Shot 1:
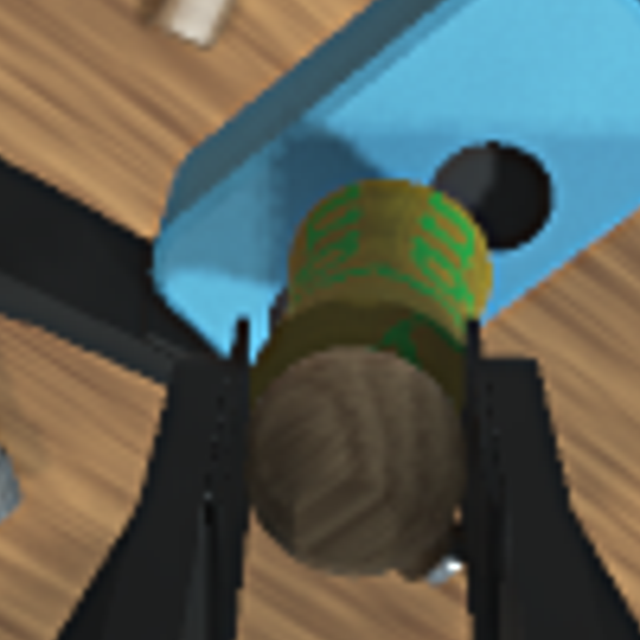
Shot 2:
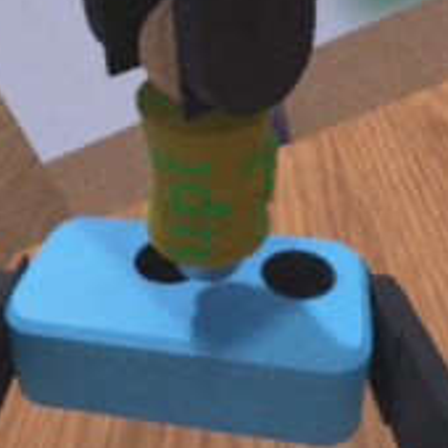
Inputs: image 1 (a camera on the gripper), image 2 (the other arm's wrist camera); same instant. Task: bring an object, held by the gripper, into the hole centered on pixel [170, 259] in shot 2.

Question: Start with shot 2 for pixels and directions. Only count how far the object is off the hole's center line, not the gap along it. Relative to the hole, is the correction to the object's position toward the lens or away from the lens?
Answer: Away from the lens
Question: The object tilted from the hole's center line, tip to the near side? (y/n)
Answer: No
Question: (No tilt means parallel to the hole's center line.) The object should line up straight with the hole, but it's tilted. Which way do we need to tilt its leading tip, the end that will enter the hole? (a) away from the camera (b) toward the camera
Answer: b
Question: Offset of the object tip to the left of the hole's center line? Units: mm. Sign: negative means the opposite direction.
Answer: -6
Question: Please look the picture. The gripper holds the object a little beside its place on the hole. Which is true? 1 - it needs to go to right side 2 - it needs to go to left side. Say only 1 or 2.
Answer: 2
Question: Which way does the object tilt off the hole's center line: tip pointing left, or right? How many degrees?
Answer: 1° right
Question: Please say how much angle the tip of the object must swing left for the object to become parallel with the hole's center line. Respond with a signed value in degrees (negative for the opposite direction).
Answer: +1
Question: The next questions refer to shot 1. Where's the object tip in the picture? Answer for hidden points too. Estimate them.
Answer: [396, 237]
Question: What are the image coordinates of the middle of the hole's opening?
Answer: [490, 198]
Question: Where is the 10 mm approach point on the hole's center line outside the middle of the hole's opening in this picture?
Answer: [498, 254]
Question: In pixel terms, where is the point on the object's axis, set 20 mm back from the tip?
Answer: [375, 348]
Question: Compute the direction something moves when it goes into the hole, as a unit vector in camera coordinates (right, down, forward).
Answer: [0.00, -0.33, 0.94]
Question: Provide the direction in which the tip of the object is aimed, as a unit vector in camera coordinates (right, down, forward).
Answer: [0.09, -0.25, 0.96]
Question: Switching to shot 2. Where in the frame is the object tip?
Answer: [208, 256]
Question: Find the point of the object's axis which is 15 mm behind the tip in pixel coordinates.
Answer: [207, 178]
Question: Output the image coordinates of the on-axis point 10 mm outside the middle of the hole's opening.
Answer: [168, 208]
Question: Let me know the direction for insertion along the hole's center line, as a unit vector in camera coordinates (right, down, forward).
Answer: [0.00, 0.90, 0.43]
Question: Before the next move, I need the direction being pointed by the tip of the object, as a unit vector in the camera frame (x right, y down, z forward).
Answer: [0.01, 0.85, 0.53]
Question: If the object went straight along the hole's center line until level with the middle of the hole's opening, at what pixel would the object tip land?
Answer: [209, 286]
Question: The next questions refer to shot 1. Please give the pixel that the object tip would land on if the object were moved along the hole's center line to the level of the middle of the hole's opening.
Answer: [395, 207]
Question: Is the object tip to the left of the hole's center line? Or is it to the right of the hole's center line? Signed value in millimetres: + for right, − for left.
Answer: -9
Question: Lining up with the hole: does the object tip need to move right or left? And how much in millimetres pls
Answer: 9 mm right
